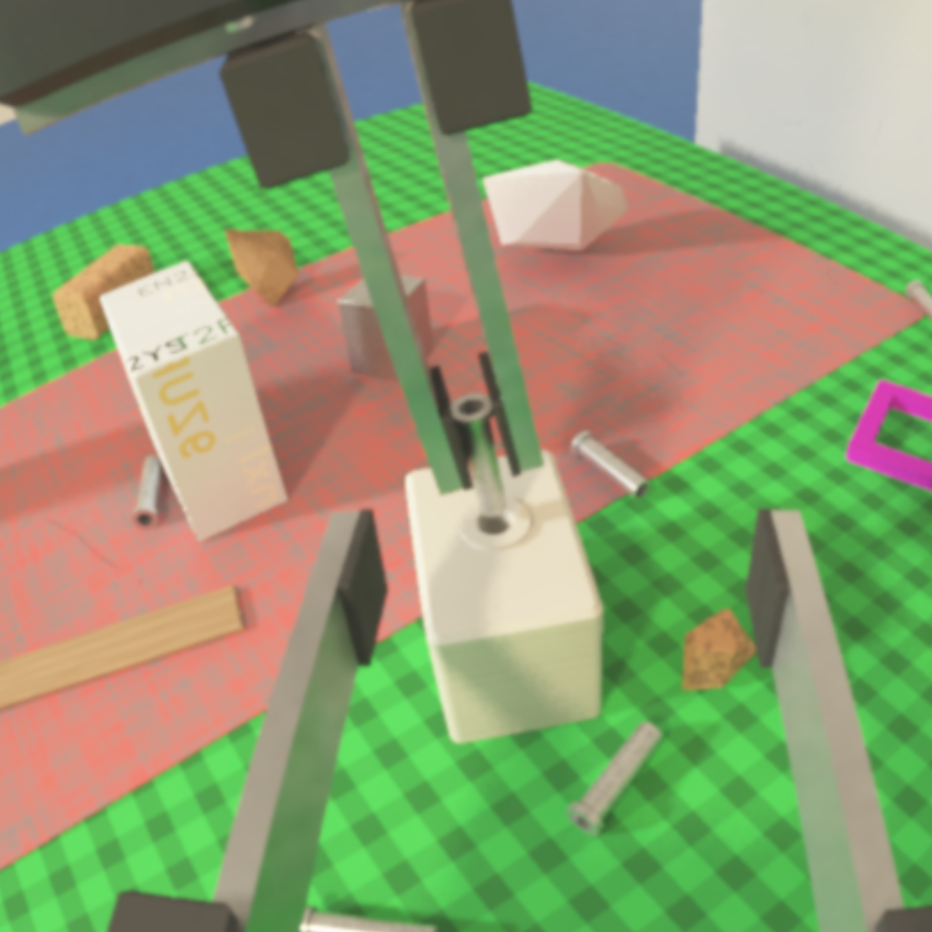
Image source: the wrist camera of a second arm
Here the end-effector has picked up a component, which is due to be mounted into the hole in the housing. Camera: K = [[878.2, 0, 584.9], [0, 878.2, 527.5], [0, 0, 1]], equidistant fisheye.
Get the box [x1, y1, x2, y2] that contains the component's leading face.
[478, 495, 507, 516]
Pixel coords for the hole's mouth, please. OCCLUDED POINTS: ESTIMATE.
[495, 521]
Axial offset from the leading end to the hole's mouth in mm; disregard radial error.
4 mm
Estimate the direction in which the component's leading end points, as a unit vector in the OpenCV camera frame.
[0.08, 0.69, 0.72]
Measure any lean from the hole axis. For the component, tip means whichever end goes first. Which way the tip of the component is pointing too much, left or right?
It points too much to the right.
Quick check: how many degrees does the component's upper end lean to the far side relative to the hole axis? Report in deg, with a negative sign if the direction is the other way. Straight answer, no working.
-1
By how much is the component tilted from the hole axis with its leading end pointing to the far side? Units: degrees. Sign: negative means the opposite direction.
1
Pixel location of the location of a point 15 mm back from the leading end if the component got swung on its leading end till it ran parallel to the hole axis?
[487, 457]
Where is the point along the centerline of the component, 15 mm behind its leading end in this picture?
[482, 458]
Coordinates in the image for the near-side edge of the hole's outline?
[496, 533]
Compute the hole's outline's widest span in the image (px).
35
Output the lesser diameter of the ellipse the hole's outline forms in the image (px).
24
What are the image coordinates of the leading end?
[492, 505]
